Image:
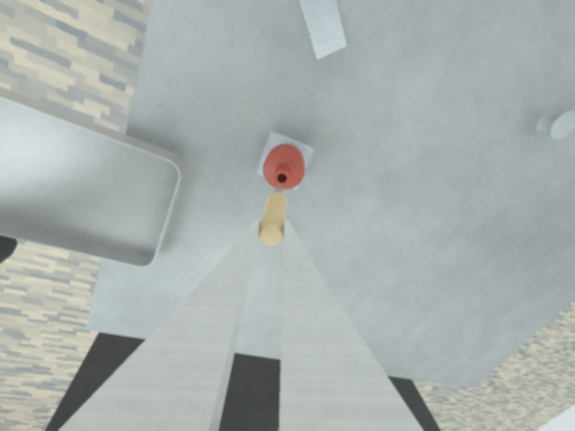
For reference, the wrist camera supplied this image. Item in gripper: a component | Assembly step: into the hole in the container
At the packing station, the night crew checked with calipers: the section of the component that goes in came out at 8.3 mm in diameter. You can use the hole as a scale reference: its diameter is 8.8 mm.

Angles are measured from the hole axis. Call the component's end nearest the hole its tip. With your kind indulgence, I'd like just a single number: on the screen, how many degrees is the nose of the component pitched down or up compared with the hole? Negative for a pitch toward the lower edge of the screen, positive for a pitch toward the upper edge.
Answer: +6°
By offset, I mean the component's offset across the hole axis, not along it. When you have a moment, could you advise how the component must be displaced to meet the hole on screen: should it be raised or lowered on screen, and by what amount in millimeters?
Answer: Lowered, 3 mm
